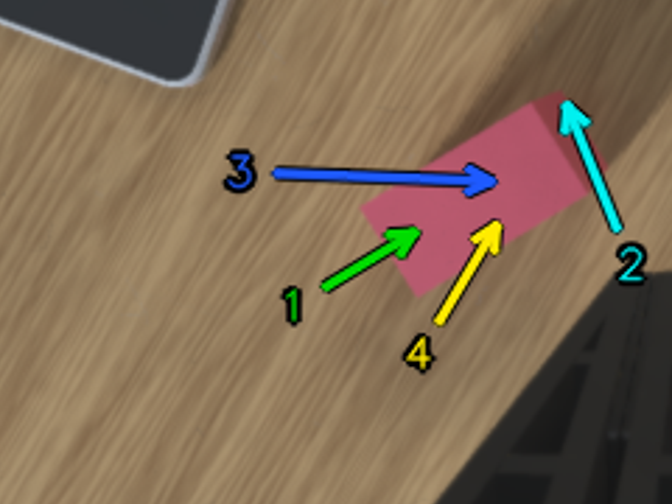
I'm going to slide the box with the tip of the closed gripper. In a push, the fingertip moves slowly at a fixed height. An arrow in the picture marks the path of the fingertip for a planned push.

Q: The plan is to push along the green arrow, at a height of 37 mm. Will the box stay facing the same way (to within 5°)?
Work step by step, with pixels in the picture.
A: The push goes from [326, 286] to [414, 232].
In the picture, it goes mostly right.
The center of mass is at [494, 186]. Projected to the push's height, it's at [486, 191].
The push's line passes through the center of mass.
Pushing right, through the center of mass, slides it with almost no turn.
Answer: Yes.
